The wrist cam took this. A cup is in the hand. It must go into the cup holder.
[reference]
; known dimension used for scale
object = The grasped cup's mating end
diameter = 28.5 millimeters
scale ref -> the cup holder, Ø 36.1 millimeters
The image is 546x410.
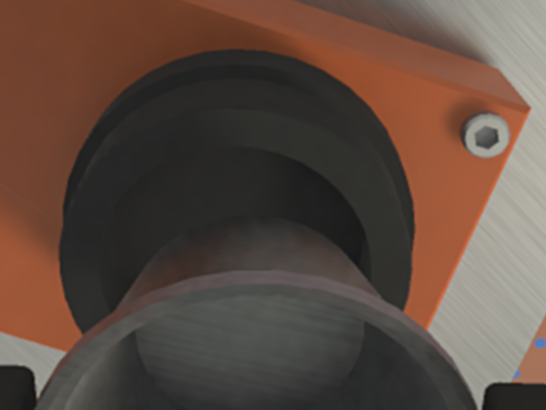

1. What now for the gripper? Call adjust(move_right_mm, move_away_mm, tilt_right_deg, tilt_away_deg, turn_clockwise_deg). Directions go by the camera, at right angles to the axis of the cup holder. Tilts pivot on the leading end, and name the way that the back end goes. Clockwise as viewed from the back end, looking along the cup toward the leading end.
adjust(-2.3, 1.1, -3, 0, 0)
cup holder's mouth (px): (234, 271)
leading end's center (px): (249, 324)
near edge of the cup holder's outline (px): (241, 146)
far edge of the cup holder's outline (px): (227, 386)
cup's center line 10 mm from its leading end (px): (252, 382)
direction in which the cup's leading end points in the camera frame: [-0.02, -0.29, 0.96]
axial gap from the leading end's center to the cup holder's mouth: 13 mm
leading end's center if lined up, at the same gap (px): (229, 331)
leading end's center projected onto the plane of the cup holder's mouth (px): (252, 265)
